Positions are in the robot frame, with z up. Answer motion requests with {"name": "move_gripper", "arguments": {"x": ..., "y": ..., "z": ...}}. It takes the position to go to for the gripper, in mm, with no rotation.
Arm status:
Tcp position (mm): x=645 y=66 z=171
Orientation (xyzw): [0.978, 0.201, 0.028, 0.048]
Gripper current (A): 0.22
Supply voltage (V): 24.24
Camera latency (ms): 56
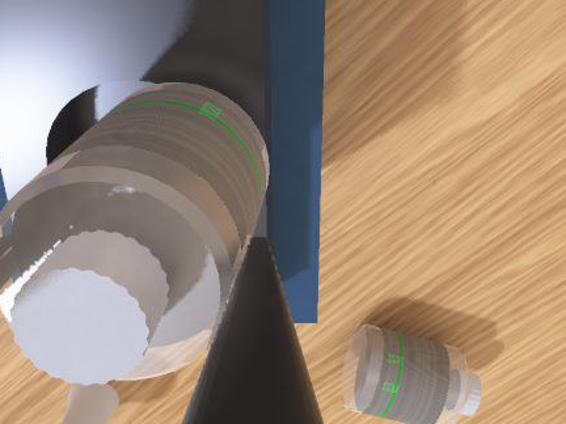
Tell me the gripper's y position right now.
66
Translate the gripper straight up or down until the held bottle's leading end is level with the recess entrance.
{"name": "move_gripper", "arguments": {"x": 645, "y": 66, "z": 166}}
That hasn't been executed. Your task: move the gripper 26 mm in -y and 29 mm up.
{"name": "move_gripper", "arguments": {"x": 645, "y": 40, "z": 200}}
